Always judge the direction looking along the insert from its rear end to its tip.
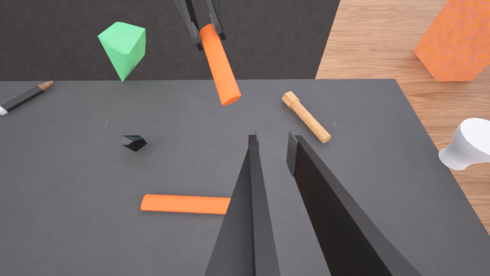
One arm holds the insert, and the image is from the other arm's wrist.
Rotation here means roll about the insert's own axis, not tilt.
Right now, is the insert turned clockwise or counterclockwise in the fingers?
Clockwise
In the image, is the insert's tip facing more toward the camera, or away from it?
Toward
